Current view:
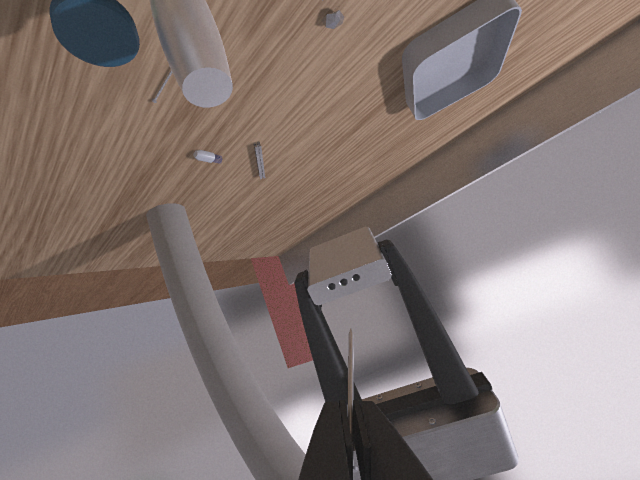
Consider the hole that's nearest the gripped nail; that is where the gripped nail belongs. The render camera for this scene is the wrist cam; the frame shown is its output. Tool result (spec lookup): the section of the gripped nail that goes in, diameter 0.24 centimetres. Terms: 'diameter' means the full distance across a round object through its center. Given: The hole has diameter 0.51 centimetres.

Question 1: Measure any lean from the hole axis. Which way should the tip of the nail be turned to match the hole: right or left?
Left
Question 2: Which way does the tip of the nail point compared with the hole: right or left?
Right
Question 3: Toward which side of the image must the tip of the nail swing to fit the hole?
Left
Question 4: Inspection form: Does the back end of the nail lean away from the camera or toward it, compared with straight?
The back end leans 19° away from the camera.
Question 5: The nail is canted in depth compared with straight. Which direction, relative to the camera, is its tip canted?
Toward the camera
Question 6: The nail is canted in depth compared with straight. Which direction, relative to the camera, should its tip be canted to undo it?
Away from the camera
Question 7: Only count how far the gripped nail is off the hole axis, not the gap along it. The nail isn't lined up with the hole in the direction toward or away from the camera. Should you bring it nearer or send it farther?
Nearer
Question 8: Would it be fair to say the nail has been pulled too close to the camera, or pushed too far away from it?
pushed
